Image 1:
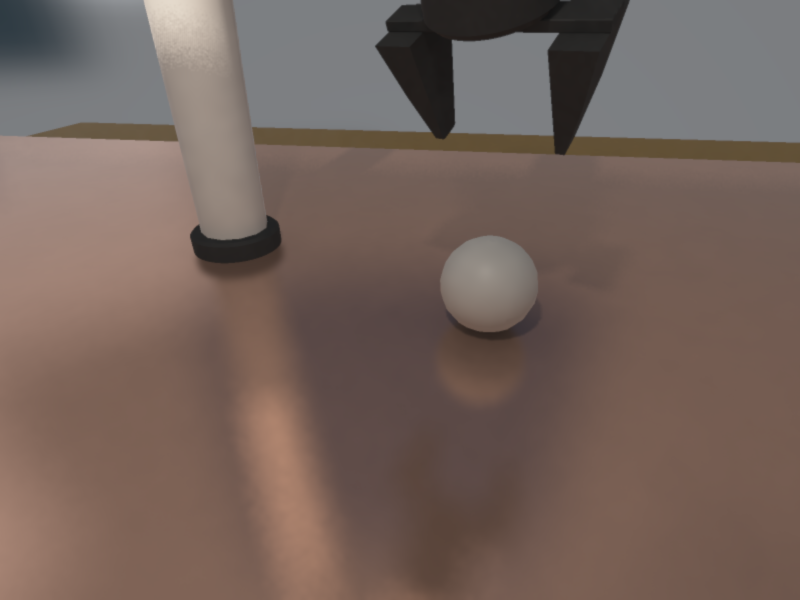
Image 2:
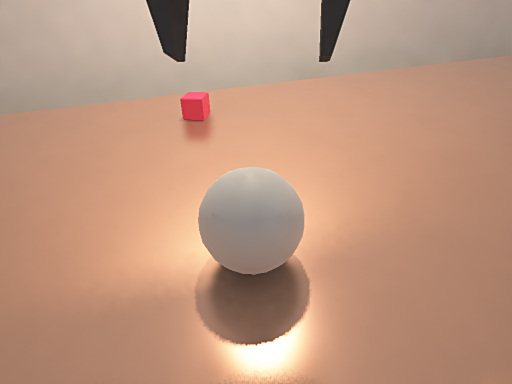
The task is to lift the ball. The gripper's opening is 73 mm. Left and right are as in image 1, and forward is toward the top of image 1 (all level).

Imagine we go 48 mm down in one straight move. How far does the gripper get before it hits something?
All the way
